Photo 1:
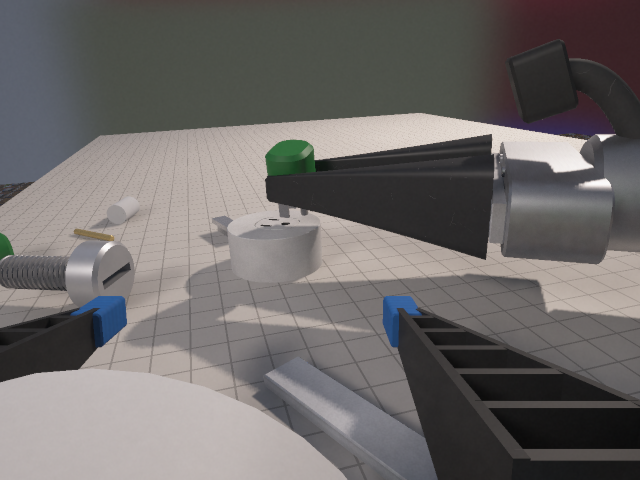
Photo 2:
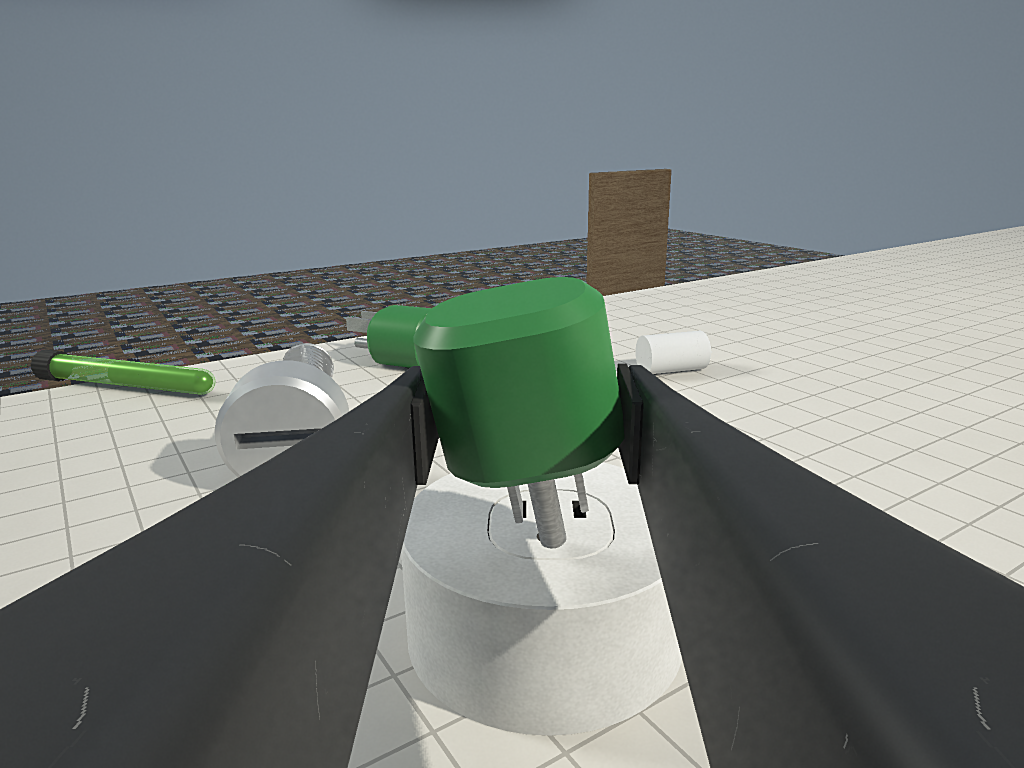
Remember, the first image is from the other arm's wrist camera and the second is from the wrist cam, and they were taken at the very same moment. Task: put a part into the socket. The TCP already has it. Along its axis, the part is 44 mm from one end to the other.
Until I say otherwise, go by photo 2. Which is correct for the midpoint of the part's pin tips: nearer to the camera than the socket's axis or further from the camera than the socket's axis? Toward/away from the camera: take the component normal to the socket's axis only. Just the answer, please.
Nearer
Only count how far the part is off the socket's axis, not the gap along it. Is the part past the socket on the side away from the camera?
No
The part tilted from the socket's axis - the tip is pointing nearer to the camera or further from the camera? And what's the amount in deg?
Further, 3 deg
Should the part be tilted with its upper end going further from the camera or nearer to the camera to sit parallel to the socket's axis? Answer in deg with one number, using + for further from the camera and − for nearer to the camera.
3
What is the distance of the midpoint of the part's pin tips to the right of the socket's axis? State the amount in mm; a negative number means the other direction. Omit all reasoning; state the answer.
0.5
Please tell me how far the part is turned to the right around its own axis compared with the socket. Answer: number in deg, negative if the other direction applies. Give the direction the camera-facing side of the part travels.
0
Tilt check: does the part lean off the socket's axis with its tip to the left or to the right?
Right
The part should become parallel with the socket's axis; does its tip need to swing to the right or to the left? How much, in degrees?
Left, 11 deg
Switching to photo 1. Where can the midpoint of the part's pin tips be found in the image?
[296, 213]
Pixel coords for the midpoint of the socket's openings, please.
[277, 223]
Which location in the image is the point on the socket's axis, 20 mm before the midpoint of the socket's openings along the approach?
[274, 193]
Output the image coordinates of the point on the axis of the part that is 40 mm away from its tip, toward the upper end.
[289, 154]
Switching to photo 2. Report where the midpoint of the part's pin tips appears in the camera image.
[552, 524]
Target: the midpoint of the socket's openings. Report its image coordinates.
[550, 521]
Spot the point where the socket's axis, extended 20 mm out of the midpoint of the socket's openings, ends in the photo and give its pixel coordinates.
[551, 433]
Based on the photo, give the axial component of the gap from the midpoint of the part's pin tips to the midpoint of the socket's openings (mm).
7.4 mm
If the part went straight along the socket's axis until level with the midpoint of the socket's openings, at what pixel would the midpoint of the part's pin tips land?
[552, 558]
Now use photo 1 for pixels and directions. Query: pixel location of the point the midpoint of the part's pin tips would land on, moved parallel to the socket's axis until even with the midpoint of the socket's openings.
[296, 224]
